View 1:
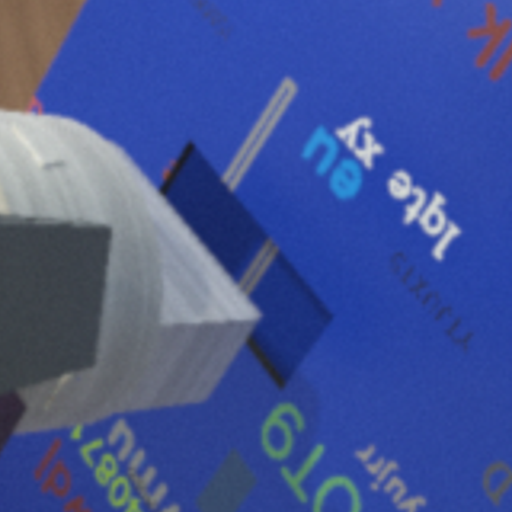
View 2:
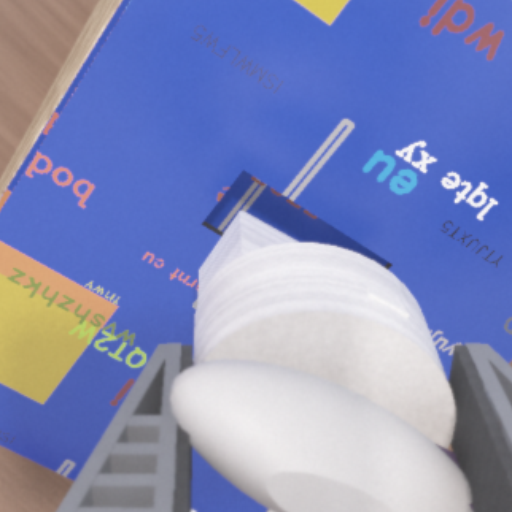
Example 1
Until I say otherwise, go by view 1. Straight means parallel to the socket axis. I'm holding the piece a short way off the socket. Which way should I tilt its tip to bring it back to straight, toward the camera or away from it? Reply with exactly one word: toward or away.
toward
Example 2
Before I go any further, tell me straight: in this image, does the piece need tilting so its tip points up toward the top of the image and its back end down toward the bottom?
Yes
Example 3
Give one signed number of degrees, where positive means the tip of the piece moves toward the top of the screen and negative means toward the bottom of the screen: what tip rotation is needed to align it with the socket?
2
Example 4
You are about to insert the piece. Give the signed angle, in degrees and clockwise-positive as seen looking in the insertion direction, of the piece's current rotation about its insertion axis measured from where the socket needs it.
-3°
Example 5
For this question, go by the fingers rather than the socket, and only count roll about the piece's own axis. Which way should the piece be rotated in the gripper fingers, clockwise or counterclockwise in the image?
Counterclockwise
